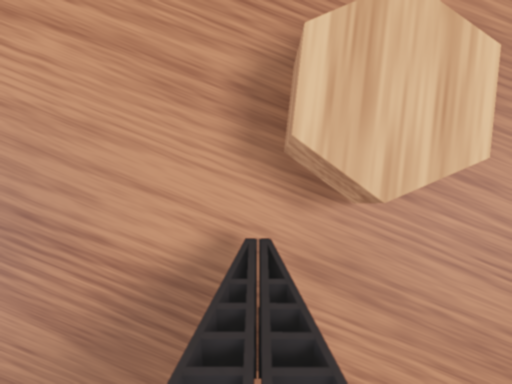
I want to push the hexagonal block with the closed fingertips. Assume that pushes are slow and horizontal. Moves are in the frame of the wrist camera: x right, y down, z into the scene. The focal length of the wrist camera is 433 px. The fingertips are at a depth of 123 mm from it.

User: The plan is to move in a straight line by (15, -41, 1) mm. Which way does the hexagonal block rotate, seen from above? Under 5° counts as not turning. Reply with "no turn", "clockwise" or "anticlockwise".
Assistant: clockwise

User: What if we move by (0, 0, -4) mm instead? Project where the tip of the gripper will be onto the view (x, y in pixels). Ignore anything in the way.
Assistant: (258, 264)

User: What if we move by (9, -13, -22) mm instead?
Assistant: (297, 222)

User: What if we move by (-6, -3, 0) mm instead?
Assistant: (237, 252)
